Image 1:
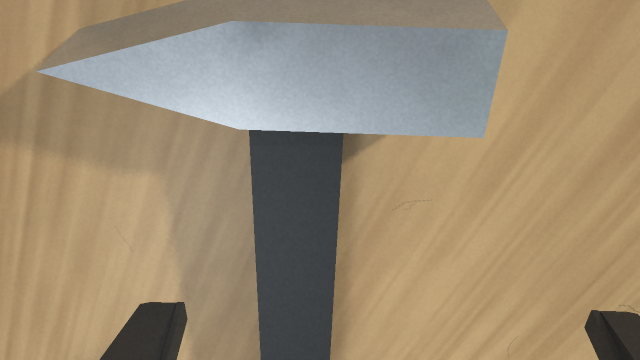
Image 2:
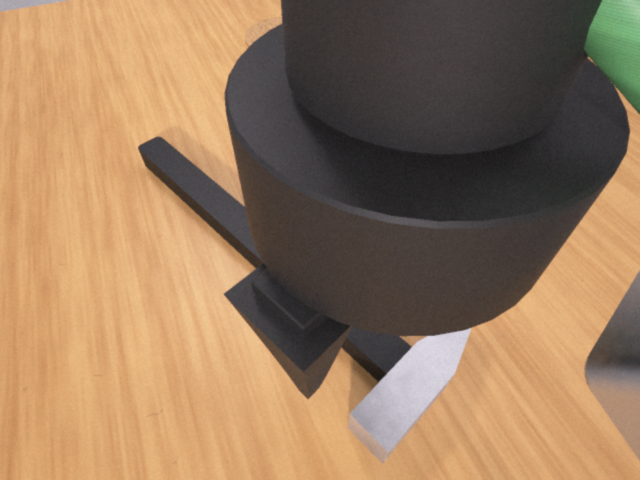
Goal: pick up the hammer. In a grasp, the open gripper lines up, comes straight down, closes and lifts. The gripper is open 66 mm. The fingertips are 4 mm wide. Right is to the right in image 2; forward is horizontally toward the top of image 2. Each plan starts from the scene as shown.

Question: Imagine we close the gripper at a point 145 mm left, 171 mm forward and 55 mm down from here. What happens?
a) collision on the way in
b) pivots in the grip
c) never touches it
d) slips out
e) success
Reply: b

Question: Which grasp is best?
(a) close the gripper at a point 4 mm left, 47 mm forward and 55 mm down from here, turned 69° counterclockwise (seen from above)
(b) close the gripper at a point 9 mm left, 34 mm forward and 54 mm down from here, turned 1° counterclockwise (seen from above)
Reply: (b)

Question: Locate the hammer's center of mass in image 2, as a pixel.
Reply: (381, 356)
